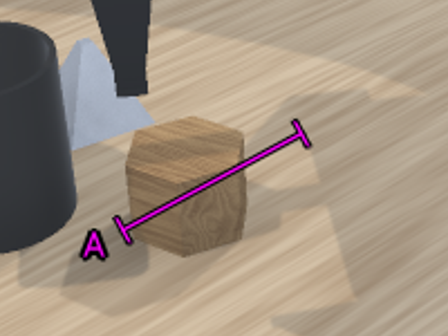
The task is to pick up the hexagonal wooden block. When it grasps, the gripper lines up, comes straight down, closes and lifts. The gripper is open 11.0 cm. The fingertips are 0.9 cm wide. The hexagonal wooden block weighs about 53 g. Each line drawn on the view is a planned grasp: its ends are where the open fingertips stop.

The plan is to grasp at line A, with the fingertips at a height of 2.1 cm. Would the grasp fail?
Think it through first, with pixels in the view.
Open fingertips: [122, 230] and [301, 133]
Way in: clear.
The fingers overlap it by 1.9 cm from their tips.
Width at the pads: 5.2 cm
Once gripped, the pads press on it about 5° from head-on.
Weight: about 53 g
Center of mass: [188, 185], 0.8 cm horizontally from the middle of where it's gripped
The pads can hold that.
Answer: No.
